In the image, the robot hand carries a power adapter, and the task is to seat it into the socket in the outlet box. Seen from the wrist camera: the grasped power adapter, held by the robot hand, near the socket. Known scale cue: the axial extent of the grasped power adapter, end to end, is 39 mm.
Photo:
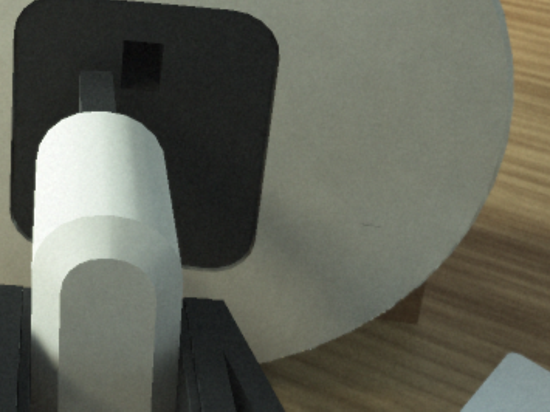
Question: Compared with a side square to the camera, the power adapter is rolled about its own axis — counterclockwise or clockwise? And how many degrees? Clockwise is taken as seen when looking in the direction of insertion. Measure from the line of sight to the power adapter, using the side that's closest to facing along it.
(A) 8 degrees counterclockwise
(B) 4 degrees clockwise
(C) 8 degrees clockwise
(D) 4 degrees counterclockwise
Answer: B
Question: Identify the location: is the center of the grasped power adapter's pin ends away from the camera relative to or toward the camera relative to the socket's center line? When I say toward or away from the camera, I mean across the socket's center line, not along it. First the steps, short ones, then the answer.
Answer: Leading end at (93,166), socket at (136,138)
Gap along the axis ≈ 3.0 mm
Pushed straight in, it lands at (94,152)
Its miss has a component of 18.5 px away from the camera
Scale that way ≈ 6.32 px/mm
Offset = 18.5 / 6.32 = 2.9 mm
=> Away
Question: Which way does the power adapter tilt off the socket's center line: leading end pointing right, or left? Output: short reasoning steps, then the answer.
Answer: Leading end at (93,166)
30 mm back along its center line: (101,335)
If it were straight, that would be at (75,350)
The difference has a component of 24.2 px right
At about 9.93 px/mm, that's 24.2 / 9.93 = 2.4 mm
Its back end leans asin(2.4 / 30) = 5° that way, so its leading end points left
=> Left
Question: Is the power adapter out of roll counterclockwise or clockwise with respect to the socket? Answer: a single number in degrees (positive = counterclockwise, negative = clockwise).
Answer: 1
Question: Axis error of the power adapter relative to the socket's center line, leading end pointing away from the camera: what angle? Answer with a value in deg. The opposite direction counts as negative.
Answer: 5
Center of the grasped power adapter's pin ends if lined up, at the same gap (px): (135,152)
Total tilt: 7 degrees
